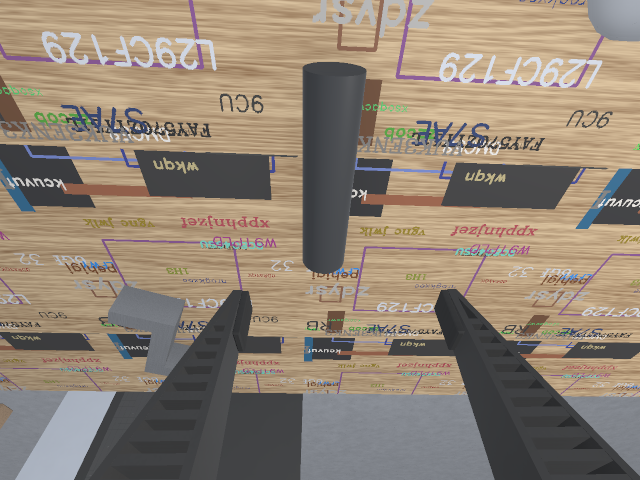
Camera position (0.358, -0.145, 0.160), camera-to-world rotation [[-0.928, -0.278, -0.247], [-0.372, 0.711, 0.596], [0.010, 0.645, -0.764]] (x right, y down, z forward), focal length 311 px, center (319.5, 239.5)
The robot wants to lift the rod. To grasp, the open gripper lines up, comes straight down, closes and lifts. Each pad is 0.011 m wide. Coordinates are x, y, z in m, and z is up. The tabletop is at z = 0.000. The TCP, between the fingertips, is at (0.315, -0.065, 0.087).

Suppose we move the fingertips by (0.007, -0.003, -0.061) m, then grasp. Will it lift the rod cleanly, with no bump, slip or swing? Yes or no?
No

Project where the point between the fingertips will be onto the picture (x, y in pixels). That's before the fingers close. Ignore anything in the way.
(326, 197)

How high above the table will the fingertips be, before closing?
0.026 m

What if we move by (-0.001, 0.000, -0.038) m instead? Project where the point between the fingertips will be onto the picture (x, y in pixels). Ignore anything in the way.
(339, 234)

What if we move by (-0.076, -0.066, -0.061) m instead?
(550, 143)

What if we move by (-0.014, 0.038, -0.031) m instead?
(333, 302)

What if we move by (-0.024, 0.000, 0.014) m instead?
(409, 346)

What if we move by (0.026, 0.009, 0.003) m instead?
(267, 304)

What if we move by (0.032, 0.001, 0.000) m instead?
(258, 279)
